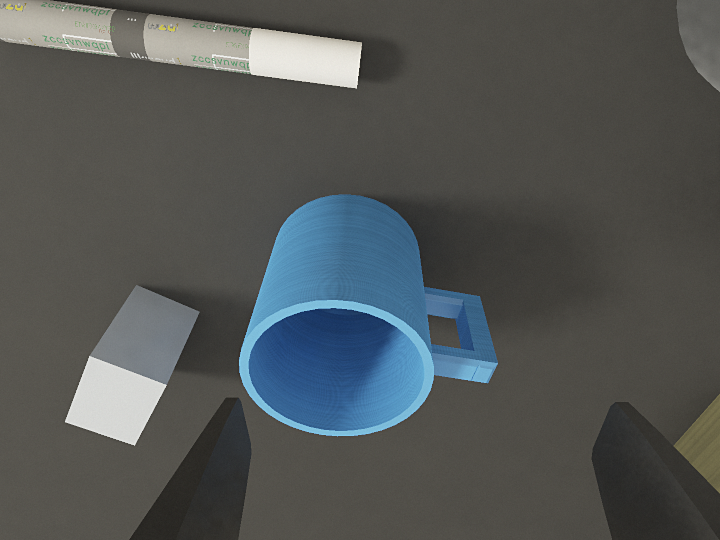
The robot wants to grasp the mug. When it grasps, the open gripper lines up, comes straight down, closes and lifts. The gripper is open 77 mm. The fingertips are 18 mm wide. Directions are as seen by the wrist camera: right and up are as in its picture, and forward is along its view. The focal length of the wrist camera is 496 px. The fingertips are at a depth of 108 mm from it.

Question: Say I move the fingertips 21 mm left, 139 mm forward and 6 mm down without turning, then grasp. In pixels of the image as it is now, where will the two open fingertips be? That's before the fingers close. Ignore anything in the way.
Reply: (268, 348) and (423, 350)

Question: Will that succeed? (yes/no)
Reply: yes
